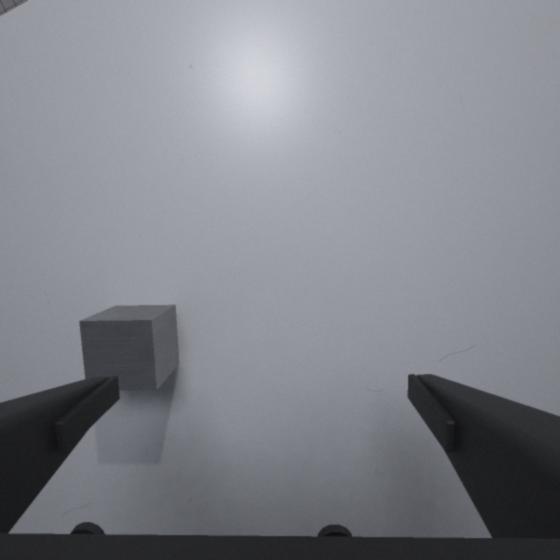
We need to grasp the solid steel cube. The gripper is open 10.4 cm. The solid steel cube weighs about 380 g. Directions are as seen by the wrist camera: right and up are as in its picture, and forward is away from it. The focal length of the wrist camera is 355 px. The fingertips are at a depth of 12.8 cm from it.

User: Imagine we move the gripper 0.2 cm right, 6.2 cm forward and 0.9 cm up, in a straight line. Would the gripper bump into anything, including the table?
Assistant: Yes

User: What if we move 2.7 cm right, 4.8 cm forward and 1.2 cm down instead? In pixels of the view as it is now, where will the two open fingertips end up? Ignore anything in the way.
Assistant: (217, 382) and (427, 381)

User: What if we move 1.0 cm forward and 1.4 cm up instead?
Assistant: (131, 344) and (398, 341)

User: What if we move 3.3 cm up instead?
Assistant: (119, 297) and (407, 293)

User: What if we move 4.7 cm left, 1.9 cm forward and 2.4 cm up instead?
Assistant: (28, 316) and (276, 313)

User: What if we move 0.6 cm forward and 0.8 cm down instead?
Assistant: (126, 403) and (401, 402)

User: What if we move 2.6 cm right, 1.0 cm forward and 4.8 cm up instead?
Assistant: (197, 257) and (466, 252)

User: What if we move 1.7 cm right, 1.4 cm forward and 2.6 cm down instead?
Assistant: (178, 440) and (438, 440)
